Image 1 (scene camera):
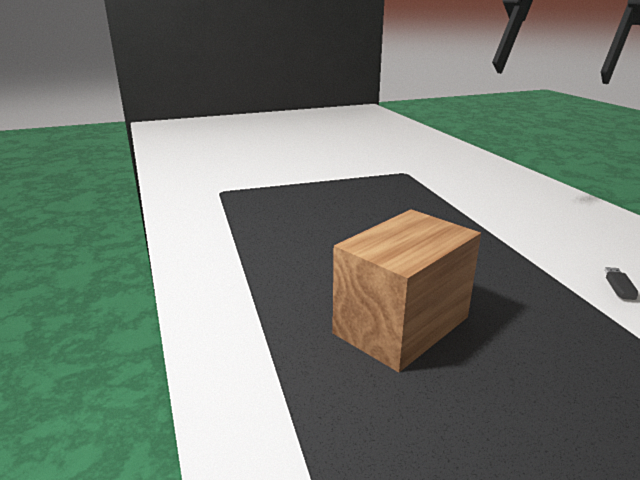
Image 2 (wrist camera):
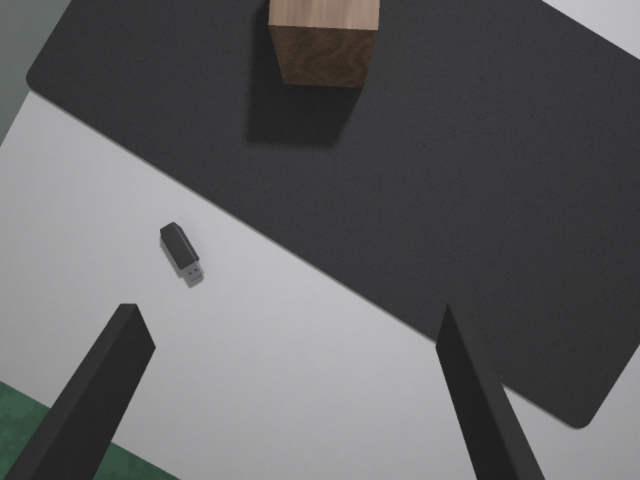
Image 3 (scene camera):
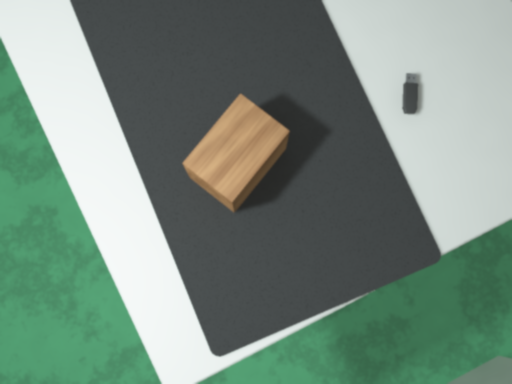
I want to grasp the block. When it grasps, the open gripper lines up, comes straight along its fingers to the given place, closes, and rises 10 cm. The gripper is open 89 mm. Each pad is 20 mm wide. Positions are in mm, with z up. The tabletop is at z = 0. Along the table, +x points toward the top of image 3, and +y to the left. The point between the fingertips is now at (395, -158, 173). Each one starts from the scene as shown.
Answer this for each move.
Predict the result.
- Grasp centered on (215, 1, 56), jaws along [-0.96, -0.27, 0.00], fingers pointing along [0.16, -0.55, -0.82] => It slips out as the fingers close.
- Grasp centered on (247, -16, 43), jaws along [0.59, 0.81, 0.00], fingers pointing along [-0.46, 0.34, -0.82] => A finger hits the block on the way in.
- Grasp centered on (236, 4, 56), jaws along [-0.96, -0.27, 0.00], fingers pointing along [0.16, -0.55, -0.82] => It slips out as the fingers close.
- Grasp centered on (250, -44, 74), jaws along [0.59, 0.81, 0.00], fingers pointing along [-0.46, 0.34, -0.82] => It's held firmly, and lifts cleanly.
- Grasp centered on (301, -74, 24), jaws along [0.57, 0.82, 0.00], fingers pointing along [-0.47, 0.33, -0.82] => The fingers miss it, and close on air.
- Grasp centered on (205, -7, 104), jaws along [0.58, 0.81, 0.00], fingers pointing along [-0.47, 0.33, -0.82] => The fingers miss it, and close on air.
